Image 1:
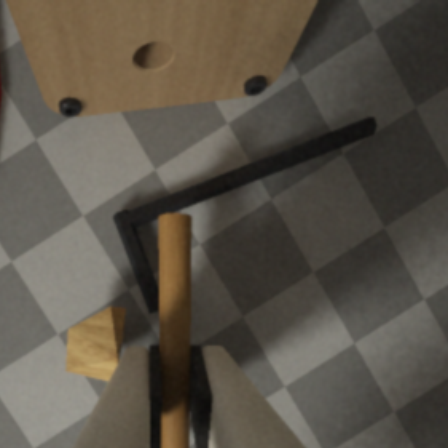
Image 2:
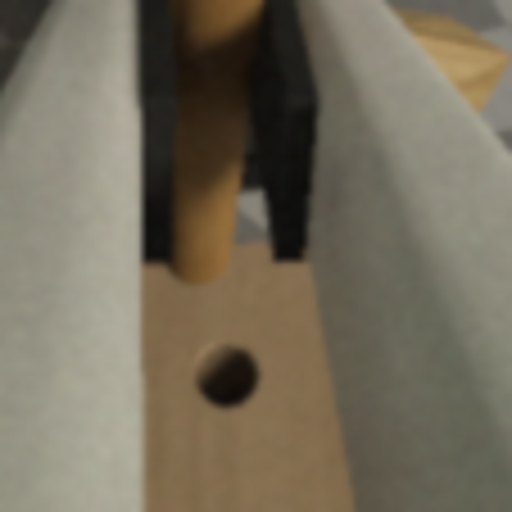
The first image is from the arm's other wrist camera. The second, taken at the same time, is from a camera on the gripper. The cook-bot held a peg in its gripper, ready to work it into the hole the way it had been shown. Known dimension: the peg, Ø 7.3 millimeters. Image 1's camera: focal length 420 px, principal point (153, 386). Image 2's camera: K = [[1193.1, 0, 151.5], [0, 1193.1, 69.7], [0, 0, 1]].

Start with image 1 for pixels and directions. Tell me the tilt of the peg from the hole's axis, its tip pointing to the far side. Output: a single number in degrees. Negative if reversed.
-5
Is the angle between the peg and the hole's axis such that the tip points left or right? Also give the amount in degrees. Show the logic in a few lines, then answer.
Tip at (175, 216)
50 mm back along its center line: (174, 434)
If it were straight, that would be at (201, 438)
The difference has a component of 27.0 px left
At about 4.22 px/mm, that's 27.0 / 4.22 = 6.4 mm
Its tail end leans asin(6.4 / 50) = 7° that way, so its tip points right
Final answer: right, 7 degrees
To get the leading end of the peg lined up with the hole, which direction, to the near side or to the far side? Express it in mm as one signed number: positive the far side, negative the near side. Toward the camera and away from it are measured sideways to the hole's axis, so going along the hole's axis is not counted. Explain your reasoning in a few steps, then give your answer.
Image 1: tip at (175, 216), hole at (153, 57)
Image 2: tip at (197, 254), hole at (225, 374)
Let g be the gap along the axis, d the offset away from image 1's camera, and s the offset to the right in image 1
s ≈ 0.6 mm
In image 1 it looks 28.1 mm out along the axis: 0.84 g + 0.55 d = 28.1
In image 2 it looks 12.9 mm out along the axis: 0.28 g + 0.96 d + 0.07 s = 12.9
Solving: g = 30.5 mm, d = 4.5 mm
Final answer: -4.5
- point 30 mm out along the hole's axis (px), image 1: (171, 207)
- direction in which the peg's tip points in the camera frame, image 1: [-0.01, -0.98, -0.18]
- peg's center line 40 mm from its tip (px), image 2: (213, 24)
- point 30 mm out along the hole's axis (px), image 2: (208, 296)
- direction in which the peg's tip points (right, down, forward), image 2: [0.00, 0.59, 0.81]
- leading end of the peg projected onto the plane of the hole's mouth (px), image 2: (216, 340)
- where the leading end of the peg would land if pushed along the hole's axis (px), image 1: (158, 71)
